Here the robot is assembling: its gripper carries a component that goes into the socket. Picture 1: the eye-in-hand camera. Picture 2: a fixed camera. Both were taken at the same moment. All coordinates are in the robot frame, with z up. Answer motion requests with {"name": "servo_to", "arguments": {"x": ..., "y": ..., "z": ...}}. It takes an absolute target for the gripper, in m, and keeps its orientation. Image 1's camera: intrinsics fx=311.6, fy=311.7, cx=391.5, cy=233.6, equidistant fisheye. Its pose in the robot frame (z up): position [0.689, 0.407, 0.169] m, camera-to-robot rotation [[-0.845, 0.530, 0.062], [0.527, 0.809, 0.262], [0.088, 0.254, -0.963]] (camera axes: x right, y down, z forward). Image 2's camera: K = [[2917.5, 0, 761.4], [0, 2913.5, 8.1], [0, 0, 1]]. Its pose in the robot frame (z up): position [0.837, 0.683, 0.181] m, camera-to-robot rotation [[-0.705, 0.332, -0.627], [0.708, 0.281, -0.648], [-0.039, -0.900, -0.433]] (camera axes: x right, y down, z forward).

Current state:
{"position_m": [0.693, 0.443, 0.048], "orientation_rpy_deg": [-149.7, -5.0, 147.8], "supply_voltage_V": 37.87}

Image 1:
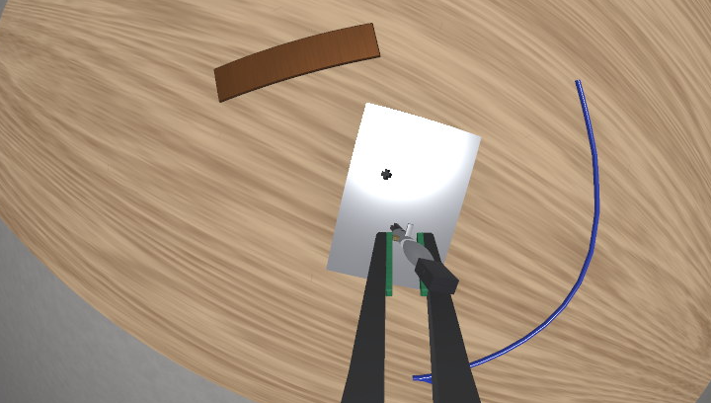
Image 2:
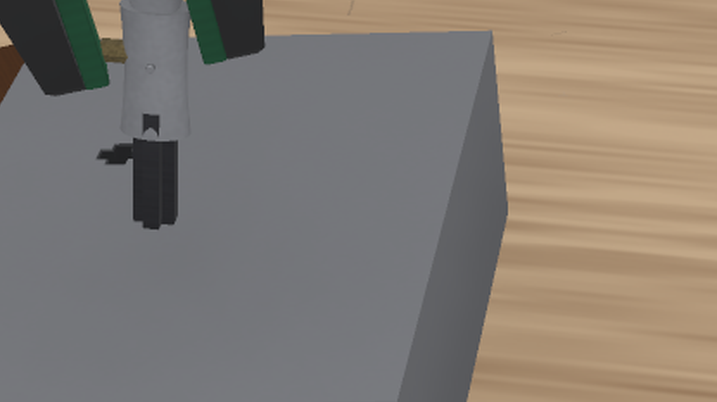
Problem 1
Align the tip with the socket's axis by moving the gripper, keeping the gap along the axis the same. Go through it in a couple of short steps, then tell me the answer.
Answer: Now at [0.693, 0.443, 0.048]
Move by [-0.010, -0.022, 0.000]
x: 0.693 - 0.010 = 0.683
y: 0.443 - 0.022 = 0.421
z: 0.048 + 0.000 = 0.048
Answer: {"name": "servo_to", "arguments": {"x": 0.683, "y": 0.421, "z": 0.048}}
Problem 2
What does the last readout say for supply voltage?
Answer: 37.87 V
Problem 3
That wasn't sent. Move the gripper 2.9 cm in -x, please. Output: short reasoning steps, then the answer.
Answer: Now at [0.693, 0.443, 0.048]
Move by [-0.029, 0.000, 0.000]
x: 0.693 - 0.029 = 0.664
y: 0.443 + 0.000 = 0.443
z: 0.048 + 0.000 = 0.048
Answer: {"name": "servo_to", "arguments": {"x": 0.664, "y": 0.443, "z": 0.048}}
